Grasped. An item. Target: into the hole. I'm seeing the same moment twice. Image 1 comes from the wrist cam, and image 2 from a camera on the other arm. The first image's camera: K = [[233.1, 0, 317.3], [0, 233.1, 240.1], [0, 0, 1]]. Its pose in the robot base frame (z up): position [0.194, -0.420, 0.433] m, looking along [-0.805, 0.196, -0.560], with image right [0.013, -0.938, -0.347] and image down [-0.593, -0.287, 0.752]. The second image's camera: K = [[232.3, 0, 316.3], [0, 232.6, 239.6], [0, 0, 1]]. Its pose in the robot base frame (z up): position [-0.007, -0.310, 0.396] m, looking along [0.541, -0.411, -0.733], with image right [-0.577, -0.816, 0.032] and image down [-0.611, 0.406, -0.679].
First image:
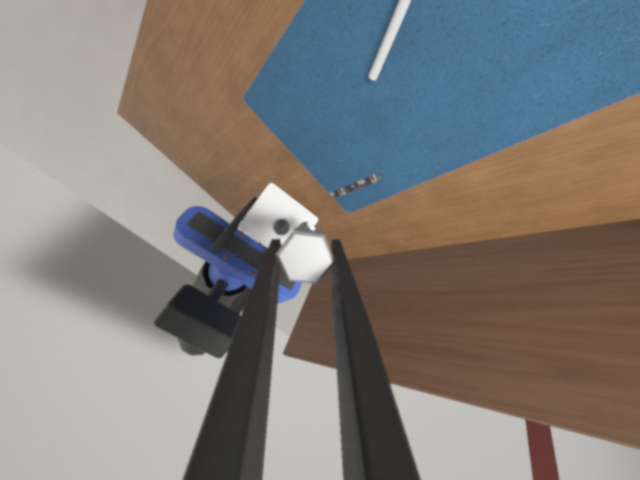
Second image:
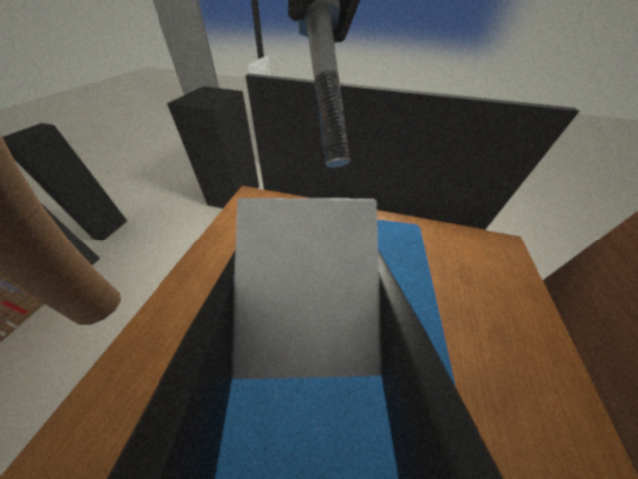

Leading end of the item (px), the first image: (306, 229)
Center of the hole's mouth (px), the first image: (281, 227)
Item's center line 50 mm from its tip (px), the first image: (305, 243)
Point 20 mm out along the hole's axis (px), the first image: (283, 231)
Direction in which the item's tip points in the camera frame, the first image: [-0.05, -0.18, 0.98]
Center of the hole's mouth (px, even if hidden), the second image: (316, 211)
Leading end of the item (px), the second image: (338, 163)
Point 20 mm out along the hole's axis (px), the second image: (316, 164)
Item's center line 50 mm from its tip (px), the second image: (323, 57)
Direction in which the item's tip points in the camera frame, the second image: [0.14, 0.99, 0.00]
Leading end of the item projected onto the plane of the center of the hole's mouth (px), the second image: (338, 216)
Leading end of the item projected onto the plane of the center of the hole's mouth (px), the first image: (300, 224)
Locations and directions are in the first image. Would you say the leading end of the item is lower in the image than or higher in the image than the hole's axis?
Higher
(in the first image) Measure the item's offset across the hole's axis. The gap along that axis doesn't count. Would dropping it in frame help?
Yes
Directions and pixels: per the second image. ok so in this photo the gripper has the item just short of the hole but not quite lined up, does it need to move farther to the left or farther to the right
farther to the left
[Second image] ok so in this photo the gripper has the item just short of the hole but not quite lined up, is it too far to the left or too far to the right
too far to the right
